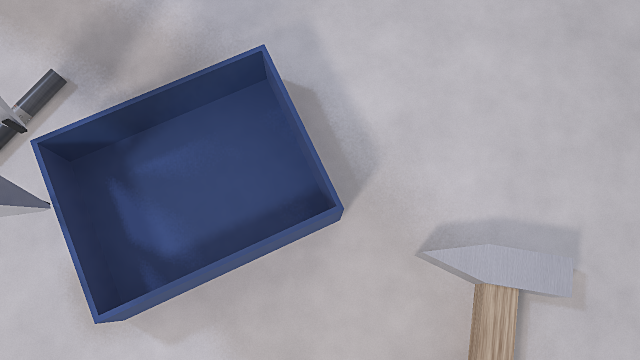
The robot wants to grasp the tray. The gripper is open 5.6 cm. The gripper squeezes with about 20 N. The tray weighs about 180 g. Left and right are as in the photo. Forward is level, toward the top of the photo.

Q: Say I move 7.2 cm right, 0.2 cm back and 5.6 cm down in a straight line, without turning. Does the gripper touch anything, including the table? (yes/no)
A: yes
